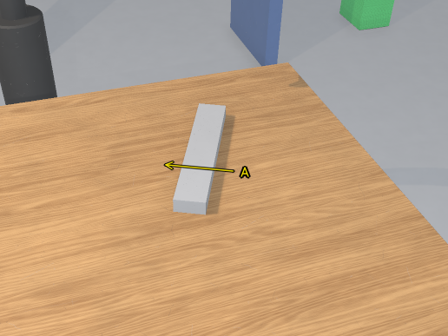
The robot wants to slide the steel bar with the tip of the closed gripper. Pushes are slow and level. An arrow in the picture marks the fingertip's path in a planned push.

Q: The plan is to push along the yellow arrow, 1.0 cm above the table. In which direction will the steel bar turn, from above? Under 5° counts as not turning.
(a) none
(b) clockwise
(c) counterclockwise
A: b
